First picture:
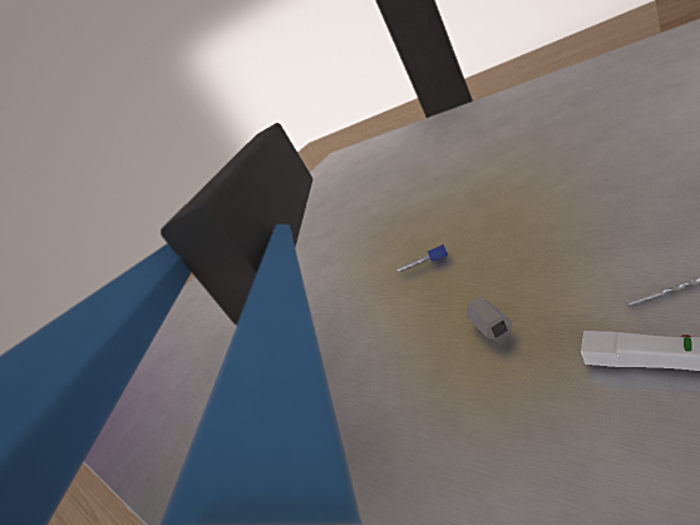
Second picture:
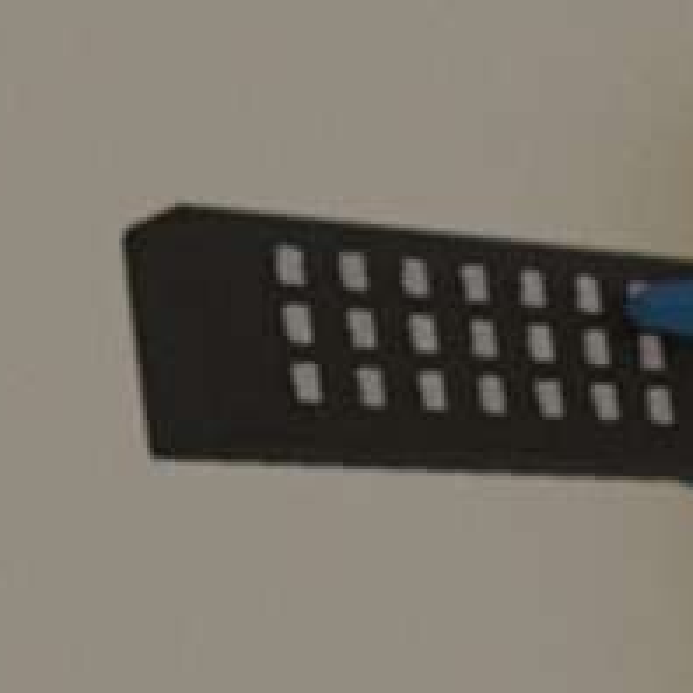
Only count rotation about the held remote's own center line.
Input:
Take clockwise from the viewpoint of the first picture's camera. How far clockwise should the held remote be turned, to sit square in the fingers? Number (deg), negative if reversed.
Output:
+29.5
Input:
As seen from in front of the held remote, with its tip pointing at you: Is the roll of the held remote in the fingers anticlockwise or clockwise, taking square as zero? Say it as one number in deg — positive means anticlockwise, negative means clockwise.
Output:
-29.5
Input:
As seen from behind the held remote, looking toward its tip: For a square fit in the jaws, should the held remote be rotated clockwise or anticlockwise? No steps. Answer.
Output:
clockwise
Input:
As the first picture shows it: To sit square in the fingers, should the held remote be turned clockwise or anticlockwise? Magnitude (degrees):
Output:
29.5 degrees clockwise
